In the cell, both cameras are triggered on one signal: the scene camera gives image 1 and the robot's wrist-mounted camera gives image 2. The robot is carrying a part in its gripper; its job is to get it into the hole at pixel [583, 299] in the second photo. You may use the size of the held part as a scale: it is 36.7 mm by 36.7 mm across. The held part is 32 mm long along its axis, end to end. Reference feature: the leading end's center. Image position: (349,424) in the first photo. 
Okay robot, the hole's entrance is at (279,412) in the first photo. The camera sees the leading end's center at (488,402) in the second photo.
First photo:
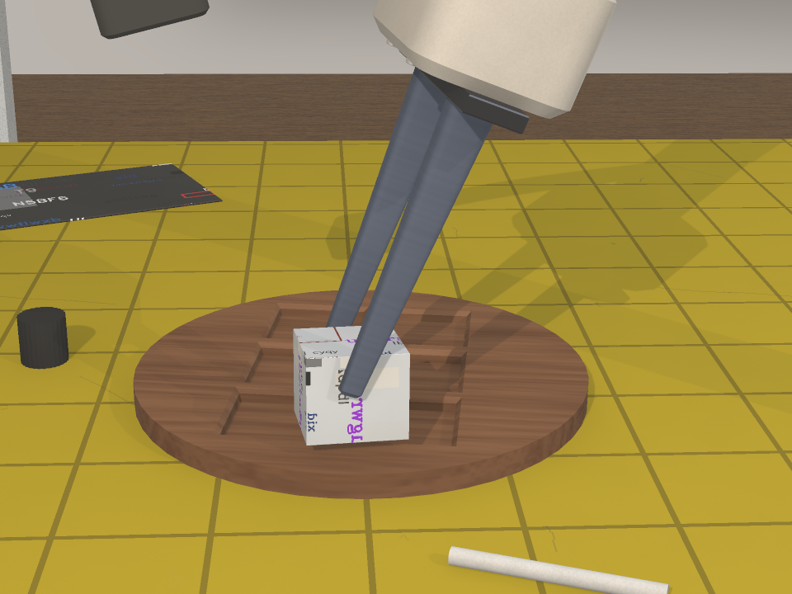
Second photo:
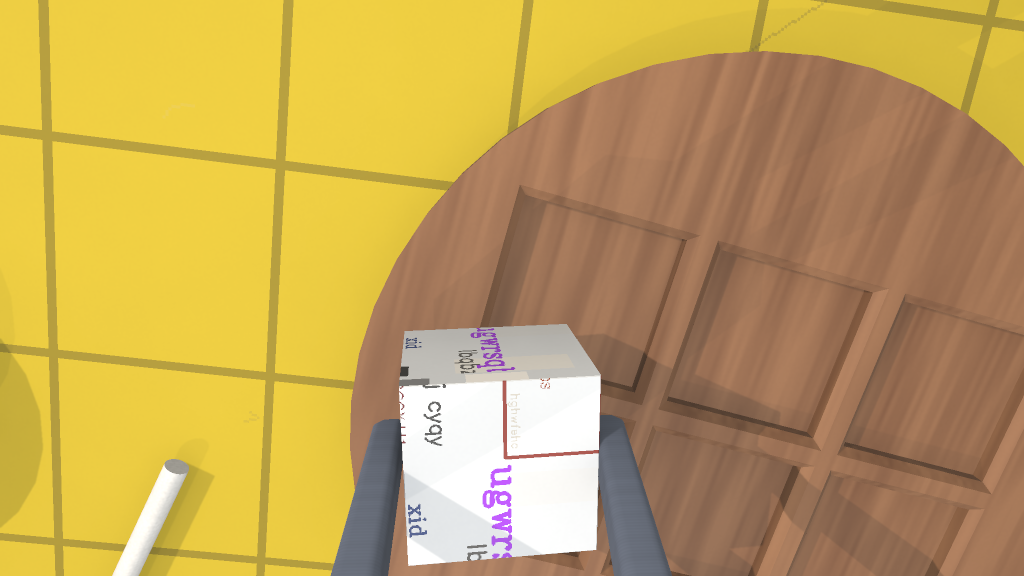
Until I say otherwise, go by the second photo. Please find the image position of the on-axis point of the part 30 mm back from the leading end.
(501,467)
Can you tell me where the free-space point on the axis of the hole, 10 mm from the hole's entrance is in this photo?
(589,310)
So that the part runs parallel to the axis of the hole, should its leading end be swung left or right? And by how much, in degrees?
right, 5°
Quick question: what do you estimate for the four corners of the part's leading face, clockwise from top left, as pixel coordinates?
(404,330), (566,323), (564,468), (411,478)
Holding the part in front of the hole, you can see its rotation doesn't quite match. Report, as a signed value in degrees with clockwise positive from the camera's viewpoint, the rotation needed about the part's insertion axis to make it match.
+16 degrees
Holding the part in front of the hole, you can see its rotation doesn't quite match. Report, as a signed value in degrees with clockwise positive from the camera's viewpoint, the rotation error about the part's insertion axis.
-16 degrees
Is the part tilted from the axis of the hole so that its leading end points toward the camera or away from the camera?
toward
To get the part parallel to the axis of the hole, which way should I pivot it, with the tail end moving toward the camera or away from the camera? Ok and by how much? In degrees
toward, 2°
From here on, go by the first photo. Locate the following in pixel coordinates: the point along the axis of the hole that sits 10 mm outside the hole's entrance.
(278,388)
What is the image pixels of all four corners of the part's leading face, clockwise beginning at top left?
(294,410), (389,405), (408,439), (306,445)
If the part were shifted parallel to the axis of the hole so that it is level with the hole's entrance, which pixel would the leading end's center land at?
(349,433)
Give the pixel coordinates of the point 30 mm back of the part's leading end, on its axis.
(349,346)
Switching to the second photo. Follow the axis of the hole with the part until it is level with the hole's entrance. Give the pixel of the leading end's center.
(488,396)
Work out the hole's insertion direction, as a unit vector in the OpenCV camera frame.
[-0.03, -0.23, 0.97]
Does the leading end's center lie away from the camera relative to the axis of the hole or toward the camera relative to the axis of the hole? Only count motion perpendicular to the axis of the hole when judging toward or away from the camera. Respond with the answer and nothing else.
away
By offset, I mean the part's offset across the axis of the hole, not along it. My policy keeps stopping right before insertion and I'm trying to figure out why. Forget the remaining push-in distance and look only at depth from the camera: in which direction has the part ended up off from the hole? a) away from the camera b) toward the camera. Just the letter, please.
a
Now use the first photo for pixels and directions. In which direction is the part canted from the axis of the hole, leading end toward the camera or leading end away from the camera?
toward
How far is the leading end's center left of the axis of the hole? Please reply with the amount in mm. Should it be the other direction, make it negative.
-26.2
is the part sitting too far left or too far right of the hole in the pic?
too far right
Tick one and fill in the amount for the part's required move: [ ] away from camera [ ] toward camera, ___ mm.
Away from camera, 19.2 mm
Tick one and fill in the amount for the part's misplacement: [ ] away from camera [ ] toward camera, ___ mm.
Toward camera, 19.2 mm
